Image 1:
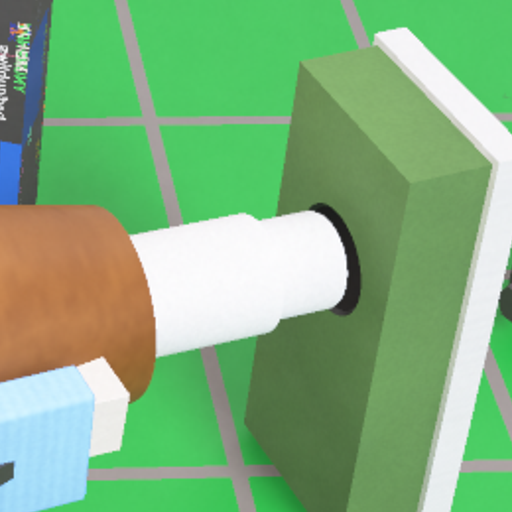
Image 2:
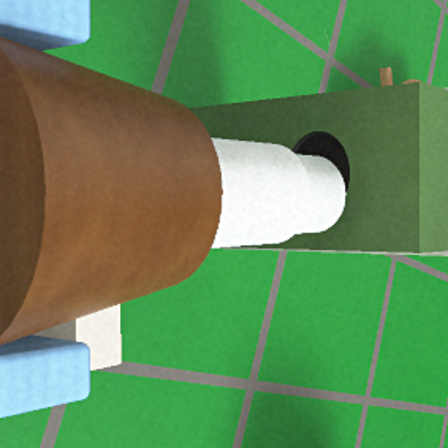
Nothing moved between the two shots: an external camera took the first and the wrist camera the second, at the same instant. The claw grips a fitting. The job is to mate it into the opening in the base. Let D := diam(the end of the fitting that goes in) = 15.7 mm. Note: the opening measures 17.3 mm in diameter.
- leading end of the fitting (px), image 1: (321, 259)
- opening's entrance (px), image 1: (330, 259)
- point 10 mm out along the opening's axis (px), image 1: (276, 272)
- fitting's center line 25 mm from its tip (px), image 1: (181, 288)
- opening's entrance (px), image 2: (316, 174)
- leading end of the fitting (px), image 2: (316, 194)
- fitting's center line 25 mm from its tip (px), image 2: (218, 193)
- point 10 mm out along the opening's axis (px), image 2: (281, 171)
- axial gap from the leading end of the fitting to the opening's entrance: 5.1 mm
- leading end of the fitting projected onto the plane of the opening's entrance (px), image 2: (334, 194)
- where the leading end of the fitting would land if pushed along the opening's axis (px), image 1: (349, 252)
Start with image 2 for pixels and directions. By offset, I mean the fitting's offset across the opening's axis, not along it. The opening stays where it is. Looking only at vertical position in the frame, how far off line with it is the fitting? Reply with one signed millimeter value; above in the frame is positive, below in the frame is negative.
-4.2 mm
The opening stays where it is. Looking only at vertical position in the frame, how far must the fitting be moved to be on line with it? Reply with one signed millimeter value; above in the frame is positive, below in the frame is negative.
+4.2 mm
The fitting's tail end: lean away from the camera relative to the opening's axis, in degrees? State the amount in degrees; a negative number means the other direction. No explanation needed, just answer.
-3
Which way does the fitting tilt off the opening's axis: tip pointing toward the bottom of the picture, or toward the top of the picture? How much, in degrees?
1° up
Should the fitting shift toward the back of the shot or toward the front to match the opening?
Toward the back
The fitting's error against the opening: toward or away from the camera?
Toward
